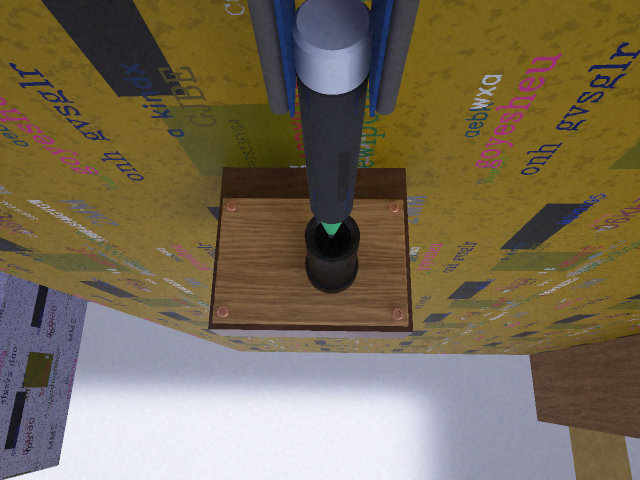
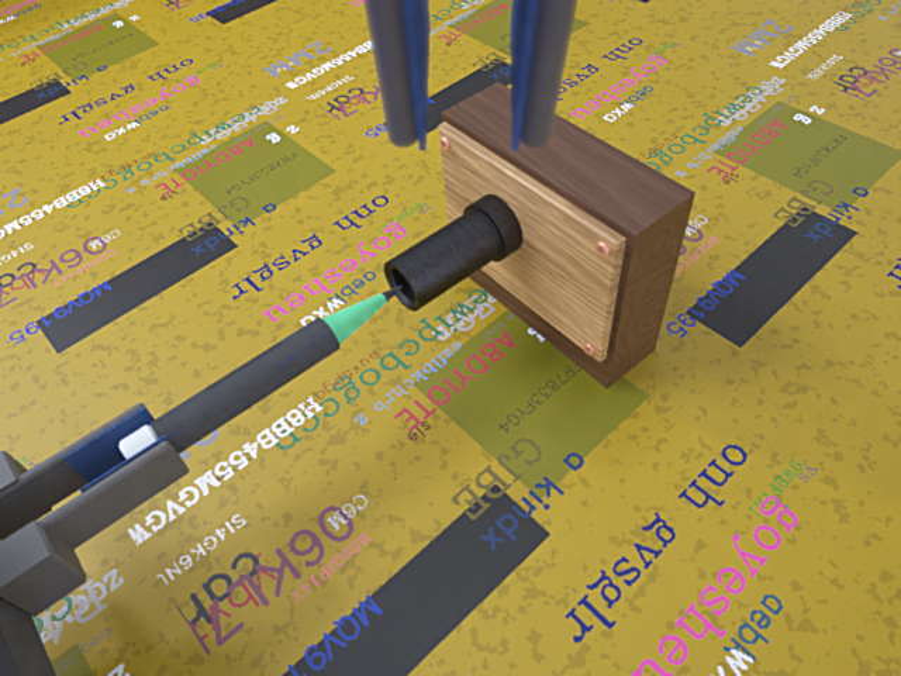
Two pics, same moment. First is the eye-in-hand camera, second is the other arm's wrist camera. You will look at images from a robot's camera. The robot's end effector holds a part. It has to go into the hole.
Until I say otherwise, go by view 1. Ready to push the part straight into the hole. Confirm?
Yes. It's lined up and straight, so guide it straight in.
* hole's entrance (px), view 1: [332, 235]
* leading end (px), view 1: [331, 236]
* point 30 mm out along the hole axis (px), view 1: [332, 207]
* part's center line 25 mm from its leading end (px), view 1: [331, 213]
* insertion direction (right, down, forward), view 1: [0.02, 0.31, 0.95]
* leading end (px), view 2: [401, 286]
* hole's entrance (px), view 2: [400, 287]
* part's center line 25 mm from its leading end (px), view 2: [348, 320]
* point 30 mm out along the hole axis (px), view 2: [337, 327]
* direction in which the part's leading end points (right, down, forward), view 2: [0.77, -0.53, 0.36]
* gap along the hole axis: 0.2 mm
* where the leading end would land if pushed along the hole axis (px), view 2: [401, 286]
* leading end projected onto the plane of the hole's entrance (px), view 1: [331, 236]
